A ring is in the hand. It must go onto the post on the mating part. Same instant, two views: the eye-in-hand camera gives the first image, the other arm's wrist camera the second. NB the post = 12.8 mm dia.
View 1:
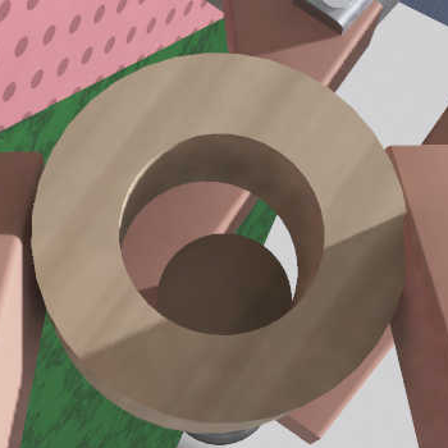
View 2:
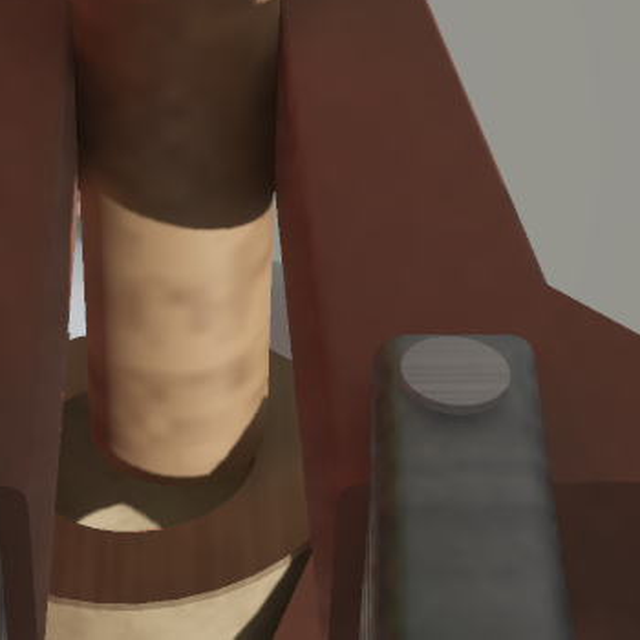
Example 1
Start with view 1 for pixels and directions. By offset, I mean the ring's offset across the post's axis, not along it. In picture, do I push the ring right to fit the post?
Yes

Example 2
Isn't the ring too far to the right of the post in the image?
No

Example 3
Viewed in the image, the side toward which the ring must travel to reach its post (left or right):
Right

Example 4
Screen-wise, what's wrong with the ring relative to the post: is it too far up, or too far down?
It's too far up on the screen.

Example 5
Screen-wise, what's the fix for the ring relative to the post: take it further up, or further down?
Take it further down on the screen.

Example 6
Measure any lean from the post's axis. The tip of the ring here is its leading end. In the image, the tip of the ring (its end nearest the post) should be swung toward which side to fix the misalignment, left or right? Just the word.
right

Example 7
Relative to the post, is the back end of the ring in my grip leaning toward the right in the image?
Yes

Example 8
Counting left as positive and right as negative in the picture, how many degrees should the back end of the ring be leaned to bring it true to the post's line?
5°
